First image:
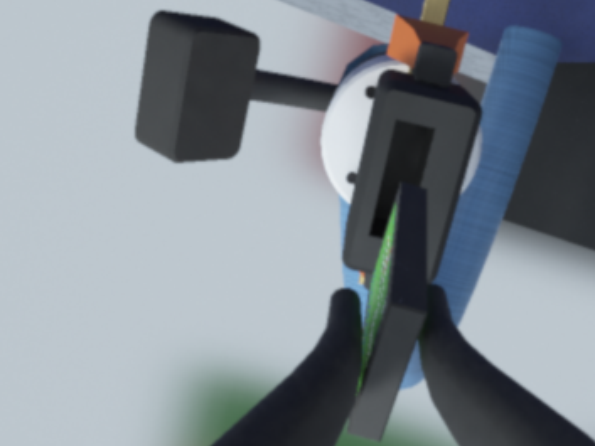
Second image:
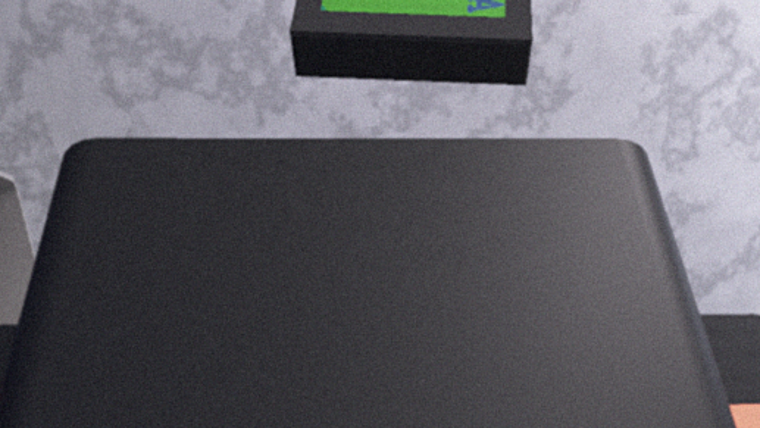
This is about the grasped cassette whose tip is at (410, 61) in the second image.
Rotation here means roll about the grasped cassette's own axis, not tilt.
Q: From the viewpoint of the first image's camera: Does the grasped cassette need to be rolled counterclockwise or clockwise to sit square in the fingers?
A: Counterclockwise
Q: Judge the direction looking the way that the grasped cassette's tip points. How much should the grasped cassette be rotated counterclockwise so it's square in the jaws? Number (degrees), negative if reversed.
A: 18
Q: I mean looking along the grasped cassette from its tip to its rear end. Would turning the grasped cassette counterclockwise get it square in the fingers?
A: No
